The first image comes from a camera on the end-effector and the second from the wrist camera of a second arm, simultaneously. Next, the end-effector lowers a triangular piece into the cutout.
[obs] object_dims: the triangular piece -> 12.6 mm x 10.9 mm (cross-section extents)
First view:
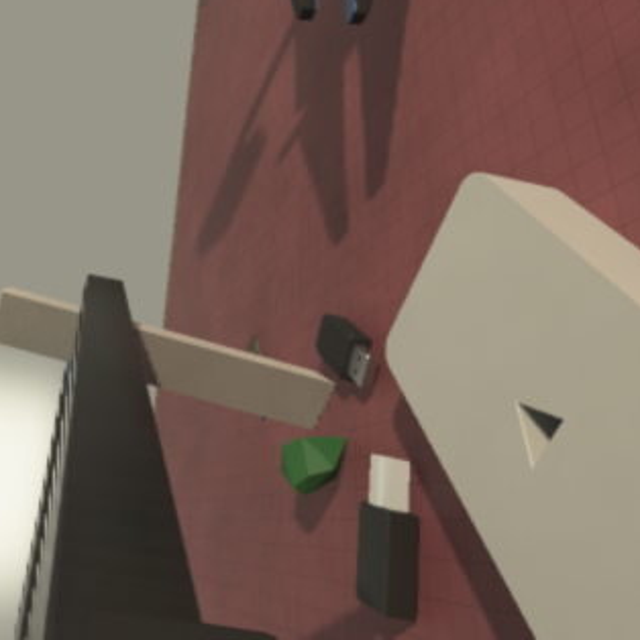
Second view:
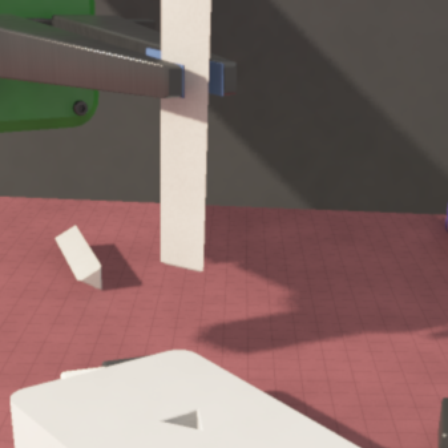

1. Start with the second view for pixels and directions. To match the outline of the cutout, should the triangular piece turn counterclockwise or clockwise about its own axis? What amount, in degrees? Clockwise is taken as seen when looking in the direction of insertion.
0 deg

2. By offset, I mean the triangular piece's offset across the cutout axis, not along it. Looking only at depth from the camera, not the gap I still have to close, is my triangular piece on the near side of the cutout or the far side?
It's on the far side.

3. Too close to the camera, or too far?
Too far.

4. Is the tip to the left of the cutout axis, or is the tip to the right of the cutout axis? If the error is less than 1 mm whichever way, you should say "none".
none

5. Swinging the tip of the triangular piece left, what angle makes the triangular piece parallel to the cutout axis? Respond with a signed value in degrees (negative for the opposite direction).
-1

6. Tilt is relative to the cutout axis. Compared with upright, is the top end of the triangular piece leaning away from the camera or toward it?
toward

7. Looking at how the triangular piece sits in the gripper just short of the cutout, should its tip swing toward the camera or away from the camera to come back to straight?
Its tip should swing 5° toward the camera.
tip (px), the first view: [323, 395]
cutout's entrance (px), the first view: [536, 429]
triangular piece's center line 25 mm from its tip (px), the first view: [207, 363]
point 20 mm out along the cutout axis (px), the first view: [449, 413]
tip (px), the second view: [187, 264]
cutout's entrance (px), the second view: [186, 419]
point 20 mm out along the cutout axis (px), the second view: [186, 358]
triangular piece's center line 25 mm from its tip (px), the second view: [189, 175]
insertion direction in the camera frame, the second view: [-0.06, 0.90, 0.44]
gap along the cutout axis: 48 mm
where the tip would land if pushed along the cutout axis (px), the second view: [188, 418]
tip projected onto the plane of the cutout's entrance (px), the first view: [535, 434]

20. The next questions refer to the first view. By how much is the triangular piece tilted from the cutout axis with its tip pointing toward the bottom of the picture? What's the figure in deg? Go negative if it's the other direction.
+5

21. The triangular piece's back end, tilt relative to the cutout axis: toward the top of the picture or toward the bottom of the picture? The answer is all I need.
up
